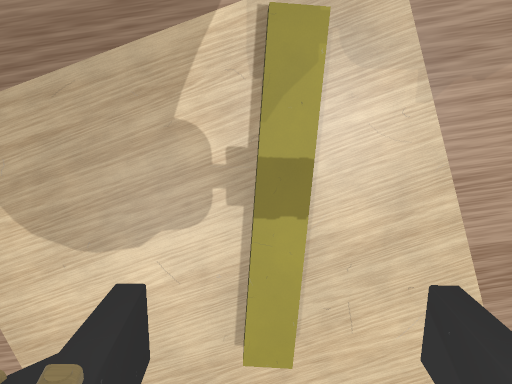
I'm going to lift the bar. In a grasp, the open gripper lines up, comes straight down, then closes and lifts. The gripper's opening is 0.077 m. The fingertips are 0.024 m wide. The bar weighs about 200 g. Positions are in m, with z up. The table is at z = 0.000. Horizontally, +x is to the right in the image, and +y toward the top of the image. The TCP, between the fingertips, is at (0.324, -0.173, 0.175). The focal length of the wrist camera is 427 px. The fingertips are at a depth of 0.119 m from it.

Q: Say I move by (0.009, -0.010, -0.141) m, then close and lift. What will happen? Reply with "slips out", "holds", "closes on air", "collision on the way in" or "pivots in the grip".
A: closes on air
